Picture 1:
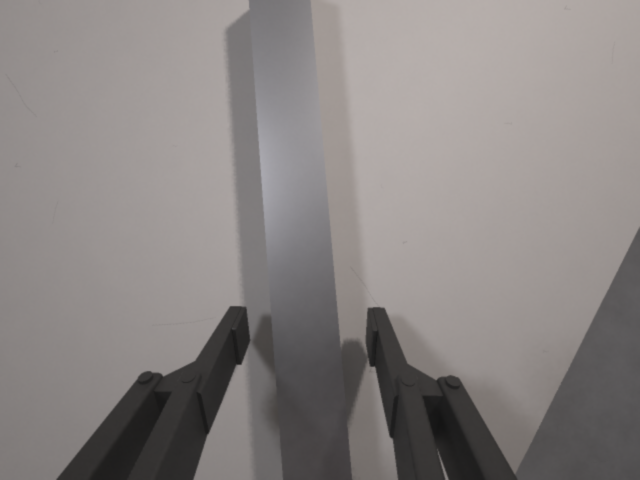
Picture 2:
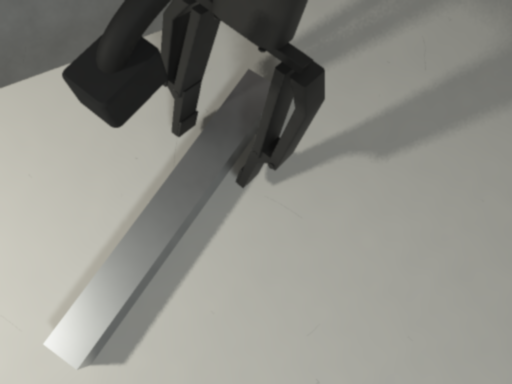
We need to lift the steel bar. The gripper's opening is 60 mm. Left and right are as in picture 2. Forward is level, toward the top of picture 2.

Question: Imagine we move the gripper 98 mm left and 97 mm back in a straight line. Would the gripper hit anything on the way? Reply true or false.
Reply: true
